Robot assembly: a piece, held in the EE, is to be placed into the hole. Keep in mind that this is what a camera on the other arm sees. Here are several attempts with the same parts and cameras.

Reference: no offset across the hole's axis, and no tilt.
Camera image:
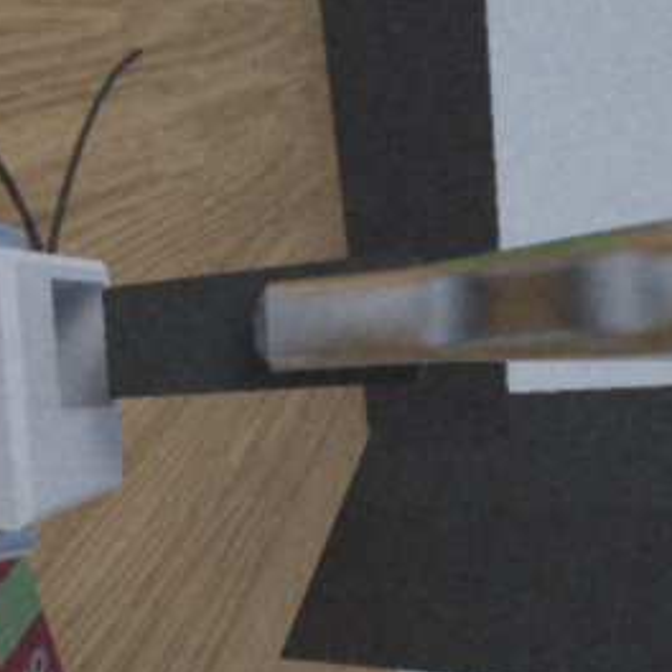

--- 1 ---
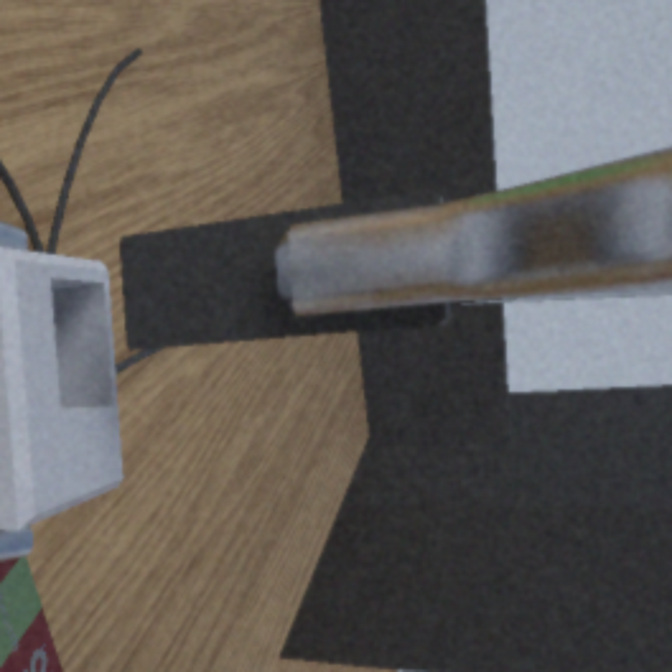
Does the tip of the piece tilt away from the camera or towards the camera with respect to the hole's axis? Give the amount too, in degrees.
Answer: 0°
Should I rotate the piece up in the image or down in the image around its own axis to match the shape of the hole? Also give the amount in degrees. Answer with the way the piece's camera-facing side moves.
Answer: 0°
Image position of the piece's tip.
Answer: (140, 295)
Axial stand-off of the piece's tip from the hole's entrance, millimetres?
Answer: 9.7 mm

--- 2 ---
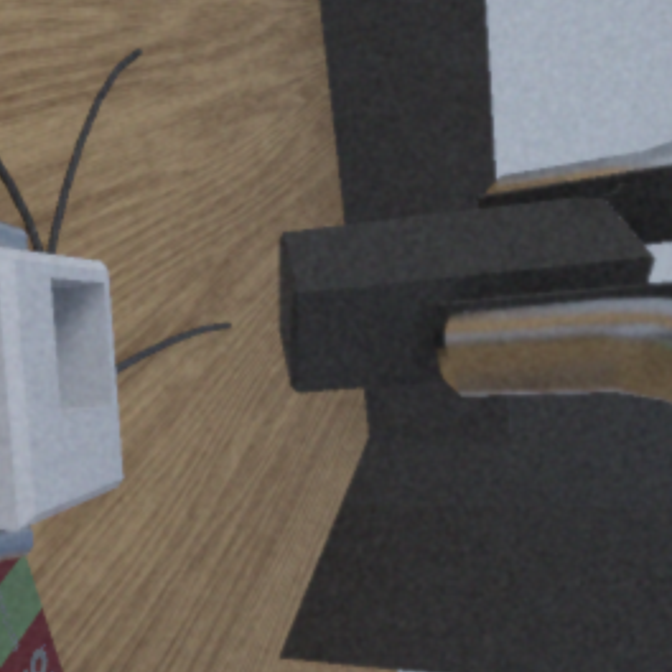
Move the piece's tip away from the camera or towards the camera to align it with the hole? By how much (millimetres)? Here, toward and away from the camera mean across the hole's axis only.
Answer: 0.0 mm
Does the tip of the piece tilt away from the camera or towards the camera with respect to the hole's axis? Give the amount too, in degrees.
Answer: towards, 17°
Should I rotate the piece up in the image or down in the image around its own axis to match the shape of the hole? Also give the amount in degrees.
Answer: up, 35°
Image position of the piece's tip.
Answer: (284, 312)
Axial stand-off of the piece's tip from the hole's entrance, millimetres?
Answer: 30.3 mm

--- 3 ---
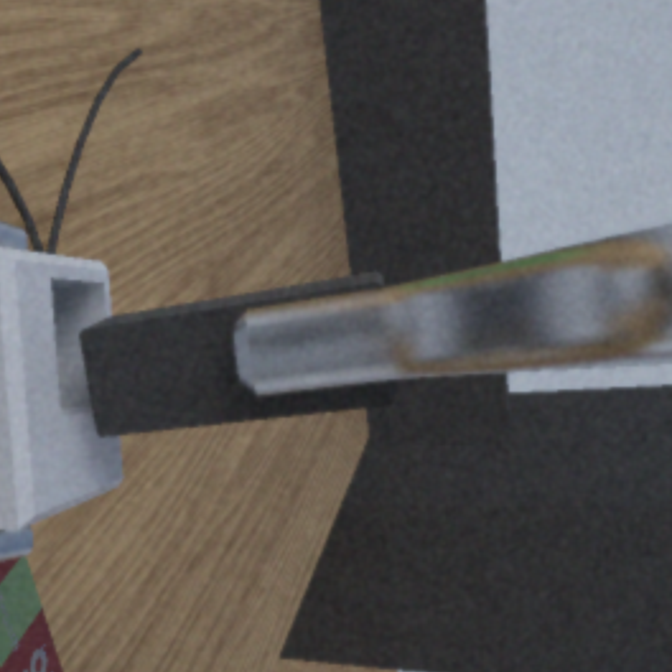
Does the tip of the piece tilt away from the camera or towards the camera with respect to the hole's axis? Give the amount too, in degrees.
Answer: towards, 5°
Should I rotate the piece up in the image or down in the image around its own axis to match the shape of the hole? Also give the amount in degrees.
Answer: up, 8°
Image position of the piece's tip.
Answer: (101, 374)
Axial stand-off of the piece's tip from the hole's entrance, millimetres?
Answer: 2.6 mm

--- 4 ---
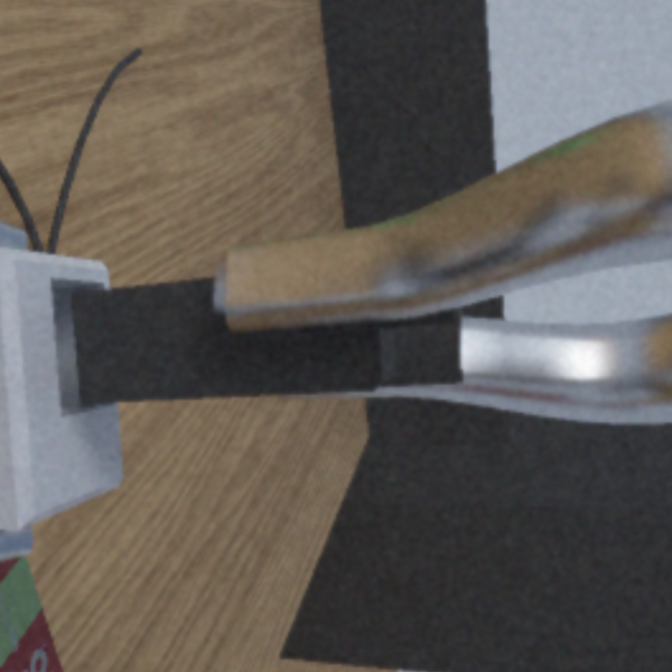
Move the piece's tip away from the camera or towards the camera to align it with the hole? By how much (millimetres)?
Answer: away, 1.8 mm
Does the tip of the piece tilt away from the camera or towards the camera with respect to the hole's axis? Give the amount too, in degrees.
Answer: away, 1°
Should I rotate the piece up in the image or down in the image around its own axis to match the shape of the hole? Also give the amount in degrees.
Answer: up, 3°
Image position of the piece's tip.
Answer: (95, 345)
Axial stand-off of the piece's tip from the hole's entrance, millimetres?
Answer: 2.7 mm

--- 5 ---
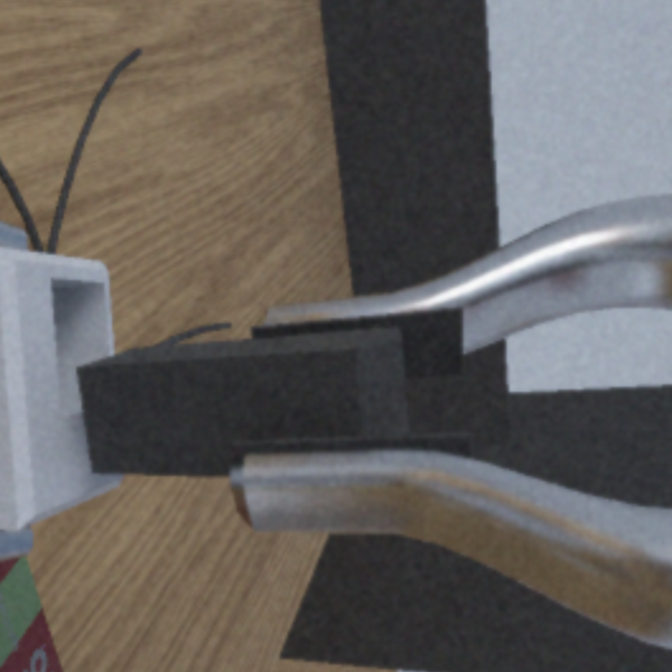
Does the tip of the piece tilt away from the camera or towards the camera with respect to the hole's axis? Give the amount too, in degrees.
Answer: away, 11°
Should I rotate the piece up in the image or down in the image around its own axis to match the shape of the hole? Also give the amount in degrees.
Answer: up, 8°
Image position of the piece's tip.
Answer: (110, 408)
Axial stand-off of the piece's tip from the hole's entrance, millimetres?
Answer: 3.9 mm

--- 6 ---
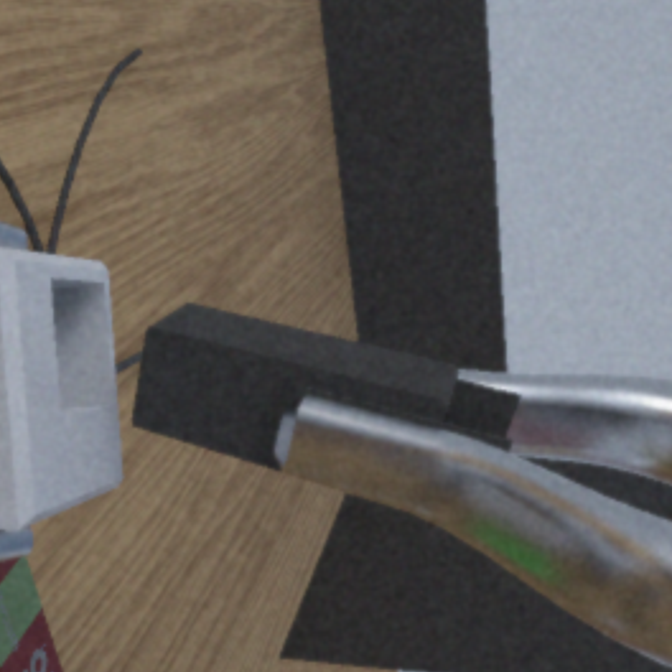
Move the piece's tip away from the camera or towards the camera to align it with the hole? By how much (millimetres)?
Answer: towards, 5.3 mm
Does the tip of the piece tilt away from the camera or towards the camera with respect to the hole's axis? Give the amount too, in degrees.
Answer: towards, 1°
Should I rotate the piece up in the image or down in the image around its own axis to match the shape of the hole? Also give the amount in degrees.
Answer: up, 14°
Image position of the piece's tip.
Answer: (156, 361)
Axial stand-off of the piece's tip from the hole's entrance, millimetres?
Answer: 9.6 mm

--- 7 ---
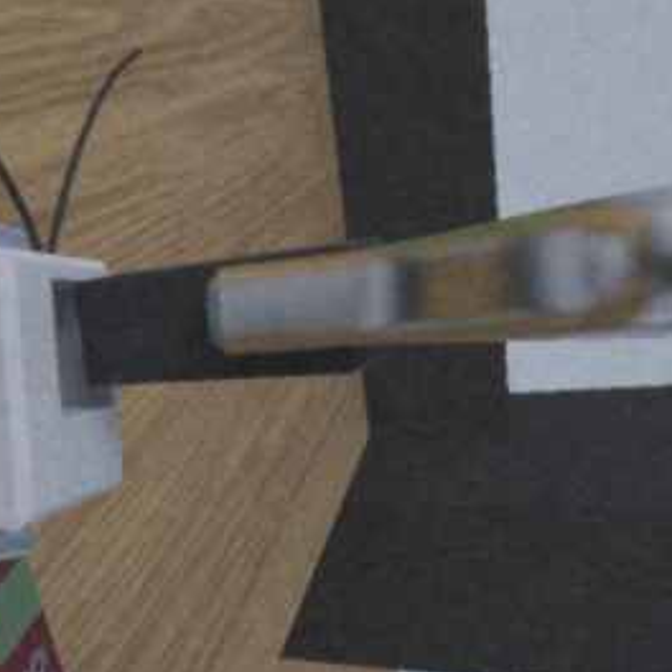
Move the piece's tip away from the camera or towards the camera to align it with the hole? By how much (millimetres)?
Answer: towards, 5.6 mm
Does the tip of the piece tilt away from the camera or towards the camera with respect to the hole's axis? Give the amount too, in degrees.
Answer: away, 10°
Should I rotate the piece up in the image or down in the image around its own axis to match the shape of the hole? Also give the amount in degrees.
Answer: up, 7°
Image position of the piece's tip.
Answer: (105, 327)
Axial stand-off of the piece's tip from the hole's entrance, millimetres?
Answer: 1.5 mm
